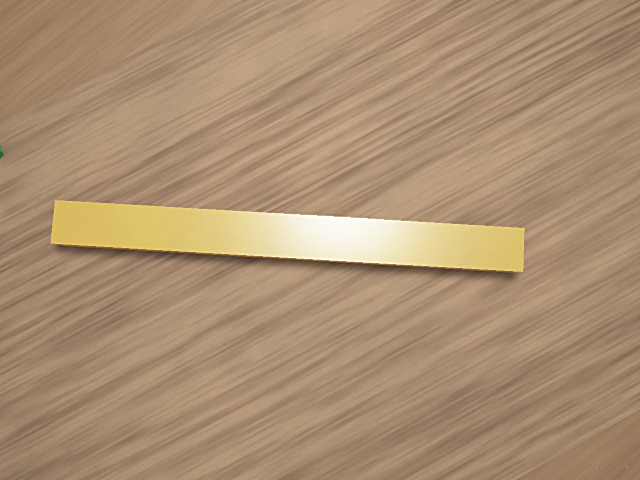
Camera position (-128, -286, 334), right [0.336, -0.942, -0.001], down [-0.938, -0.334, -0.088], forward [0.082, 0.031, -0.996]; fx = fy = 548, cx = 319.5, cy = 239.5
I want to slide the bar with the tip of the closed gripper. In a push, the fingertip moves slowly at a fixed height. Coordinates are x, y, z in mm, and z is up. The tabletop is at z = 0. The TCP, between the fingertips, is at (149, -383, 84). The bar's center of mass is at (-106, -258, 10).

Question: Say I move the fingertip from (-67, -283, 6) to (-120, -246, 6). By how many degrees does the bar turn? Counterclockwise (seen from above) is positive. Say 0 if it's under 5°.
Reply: 0
